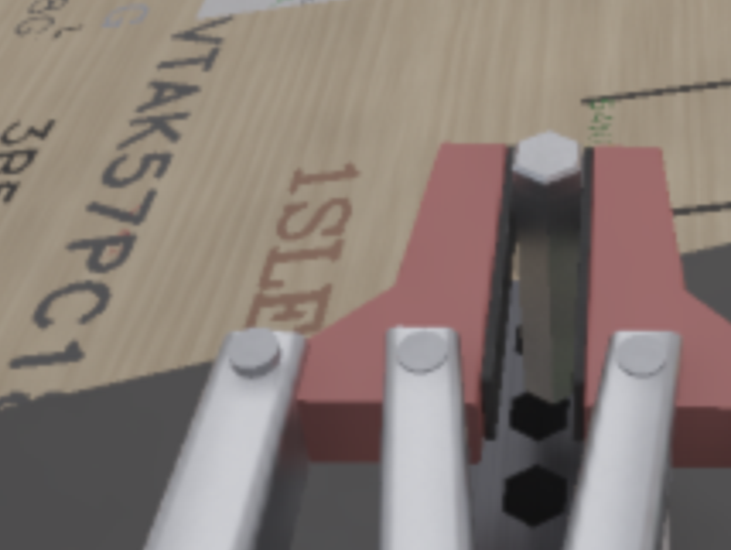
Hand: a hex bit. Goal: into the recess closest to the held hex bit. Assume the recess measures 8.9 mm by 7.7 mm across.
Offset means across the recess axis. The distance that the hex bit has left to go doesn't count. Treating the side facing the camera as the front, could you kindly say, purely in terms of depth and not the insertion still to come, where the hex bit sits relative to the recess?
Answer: In front of it
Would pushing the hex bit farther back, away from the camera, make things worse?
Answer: No
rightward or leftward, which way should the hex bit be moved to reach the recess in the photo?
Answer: leftward
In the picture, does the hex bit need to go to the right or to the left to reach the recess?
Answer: It needs to go to the left.
